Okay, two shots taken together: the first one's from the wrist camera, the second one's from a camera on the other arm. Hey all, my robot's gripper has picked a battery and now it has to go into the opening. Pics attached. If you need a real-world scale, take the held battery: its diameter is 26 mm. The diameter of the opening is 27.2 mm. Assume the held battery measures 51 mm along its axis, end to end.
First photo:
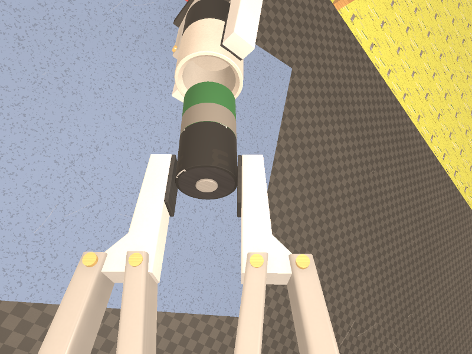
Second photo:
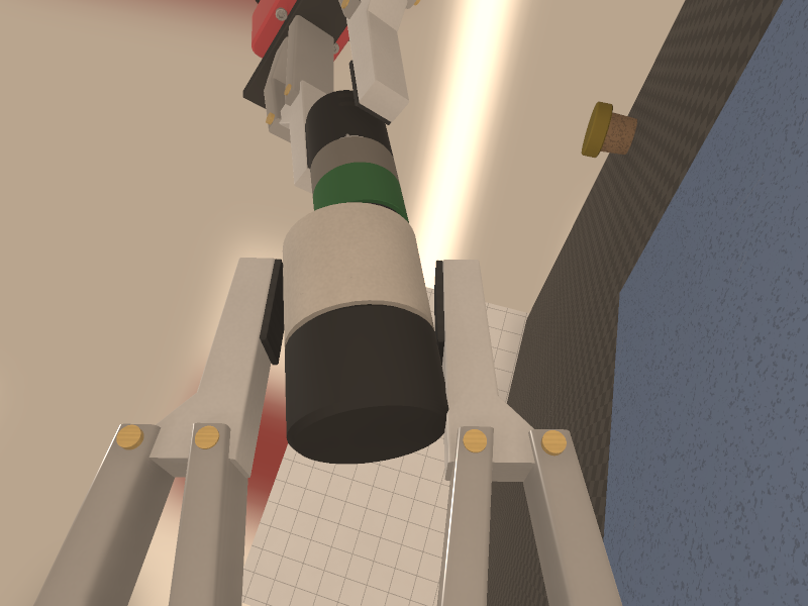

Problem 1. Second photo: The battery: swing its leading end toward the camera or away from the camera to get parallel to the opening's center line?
Away
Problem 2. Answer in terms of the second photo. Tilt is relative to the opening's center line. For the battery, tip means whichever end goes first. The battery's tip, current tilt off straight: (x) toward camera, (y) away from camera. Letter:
x
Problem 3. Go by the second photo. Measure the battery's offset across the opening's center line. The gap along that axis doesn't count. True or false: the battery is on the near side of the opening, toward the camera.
False
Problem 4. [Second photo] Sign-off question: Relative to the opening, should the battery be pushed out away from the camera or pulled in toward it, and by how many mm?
In toward the camera, 4.0 mm
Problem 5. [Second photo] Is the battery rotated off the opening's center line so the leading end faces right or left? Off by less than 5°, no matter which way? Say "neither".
neither
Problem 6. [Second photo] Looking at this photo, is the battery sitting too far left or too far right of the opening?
It's sitting too far right.
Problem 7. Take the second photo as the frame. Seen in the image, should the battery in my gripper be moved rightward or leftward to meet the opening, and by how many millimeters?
Leftward, 4.0 mm
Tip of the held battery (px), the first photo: (209, 102)
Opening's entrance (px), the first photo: (208, 82)
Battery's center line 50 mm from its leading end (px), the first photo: (206, 184)
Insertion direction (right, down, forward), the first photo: [0.01, -0.83, 0.56]
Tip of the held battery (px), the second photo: (363, 234)
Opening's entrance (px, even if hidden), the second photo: (350, 249)
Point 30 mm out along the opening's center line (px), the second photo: (341, 171)
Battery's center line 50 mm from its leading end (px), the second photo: (345, 125)
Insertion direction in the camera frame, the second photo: [0.15, 0.82, -0.55]
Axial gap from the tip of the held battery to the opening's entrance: 8.2 mm
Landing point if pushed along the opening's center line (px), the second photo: (366, 257)
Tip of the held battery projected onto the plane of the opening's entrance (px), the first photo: (210, 91)
